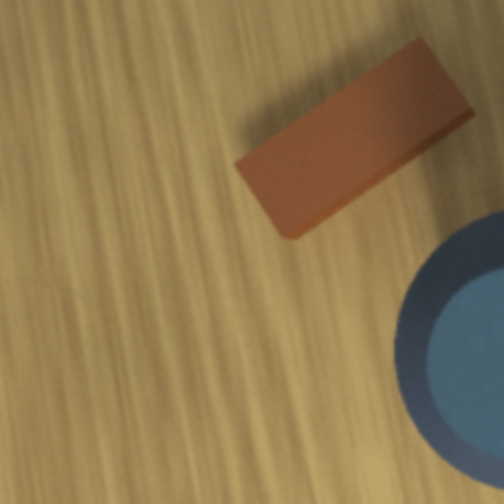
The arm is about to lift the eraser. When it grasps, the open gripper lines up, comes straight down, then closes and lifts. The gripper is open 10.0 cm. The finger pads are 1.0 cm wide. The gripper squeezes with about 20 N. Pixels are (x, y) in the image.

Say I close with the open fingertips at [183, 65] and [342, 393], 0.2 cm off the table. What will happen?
A finger catches its edge, and pushes it aside.
